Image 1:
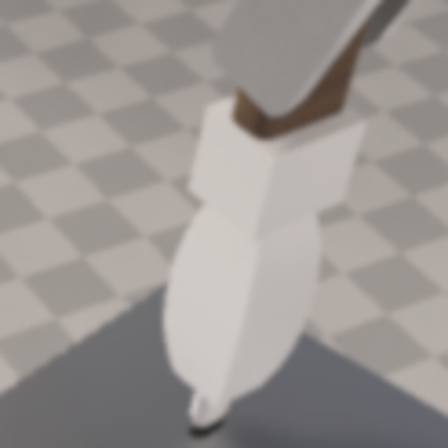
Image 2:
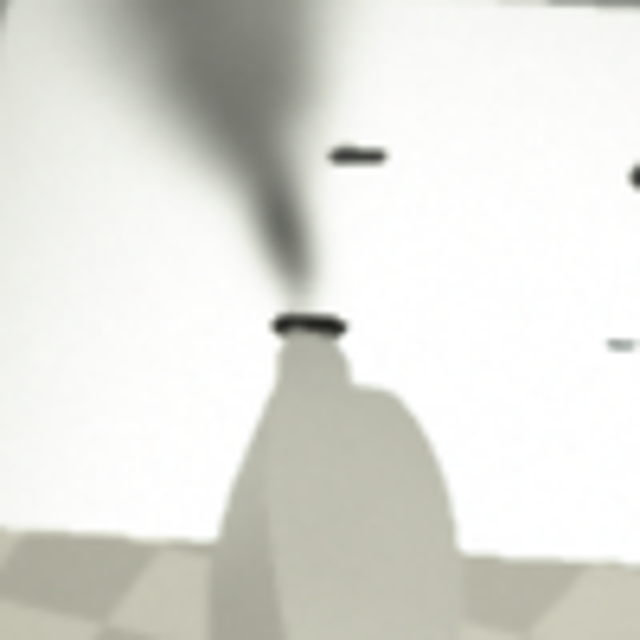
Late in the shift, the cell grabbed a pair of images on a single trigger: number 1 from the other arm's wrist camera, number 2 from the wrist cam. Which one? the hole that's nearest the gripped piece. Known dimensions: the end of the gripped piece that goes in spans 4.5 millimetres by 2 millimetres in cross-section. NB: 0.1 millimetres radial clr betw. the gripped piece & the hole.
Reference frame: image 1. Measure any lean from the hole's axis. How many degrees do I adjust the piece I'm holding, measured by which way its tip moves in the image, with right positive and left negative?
6°
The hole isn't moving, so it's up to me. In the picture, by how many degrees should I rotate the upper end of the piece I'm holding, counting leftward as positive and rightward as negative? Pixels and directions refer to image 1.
6°
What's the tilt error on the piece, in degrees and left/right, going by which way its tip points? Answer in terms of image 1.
6° left
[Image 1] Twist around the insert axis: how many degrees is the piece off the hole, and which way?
7°, clockwise
